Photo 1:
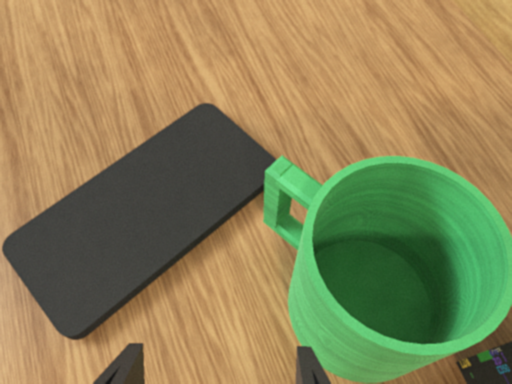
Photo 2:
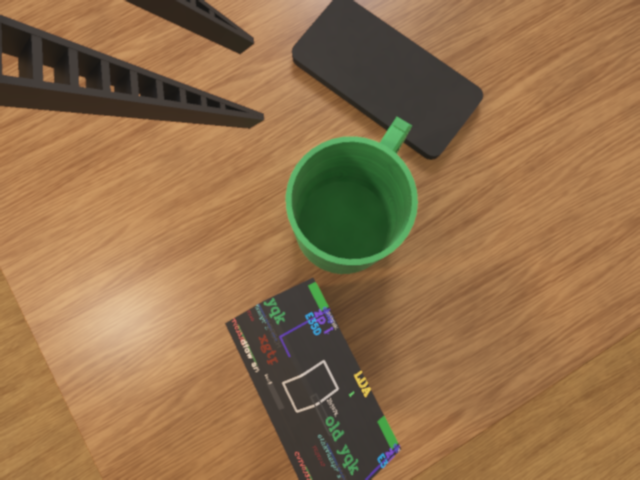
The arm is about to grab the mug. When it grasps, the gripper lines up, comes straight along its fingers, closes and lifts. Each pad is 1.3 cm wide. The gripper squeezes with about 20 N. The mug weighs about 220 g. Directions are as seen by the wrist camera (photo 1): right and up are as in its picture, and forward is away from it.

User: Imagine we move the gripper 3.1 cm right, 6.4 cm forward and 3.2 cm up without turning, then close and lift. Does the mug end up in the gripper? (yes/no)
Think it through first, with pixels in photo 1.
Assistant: Open fingertips: (256, 228) and (356, 230)
Their height above the table: 7.7 cm
Way in: clear.
The fingers overlap it by 2.0 cm from their tips.
Width at the pads: 0.6 cm
Once gripped, the pads press on it about 10° from head-on.
Weight: about 220 g
Center of mass: (366, 276)
The pads can hold that.
Answer: yes

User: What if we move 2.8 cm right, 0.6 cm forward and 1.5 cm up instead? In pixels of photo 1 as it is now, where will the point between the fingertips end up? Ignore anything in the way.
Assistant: (317, 304)

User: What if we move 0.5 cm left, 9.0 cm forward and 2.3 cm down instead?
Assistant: (225, 340)

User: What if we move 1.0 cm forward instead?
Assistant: (222, 352)

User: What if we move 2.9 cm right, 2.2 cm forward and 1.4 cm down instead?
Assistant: (314, 383)

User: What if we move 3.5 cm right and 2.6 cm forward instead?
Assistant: (330, 335)

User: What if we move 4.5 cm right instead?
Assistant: (381, 365)
